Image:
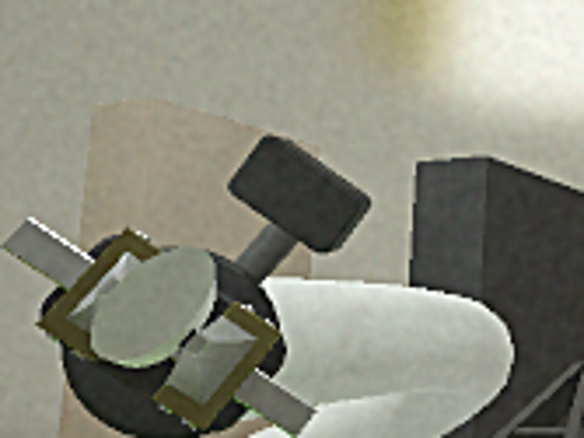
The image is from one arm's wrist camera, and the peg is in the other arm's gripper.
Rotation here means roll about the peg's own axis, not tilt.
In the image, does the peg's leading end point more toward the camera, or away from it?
Toward

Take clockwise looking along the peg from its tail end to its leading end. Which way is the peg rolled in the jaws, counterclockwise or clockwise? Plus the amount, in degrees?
Counterclockwise, 5 deg
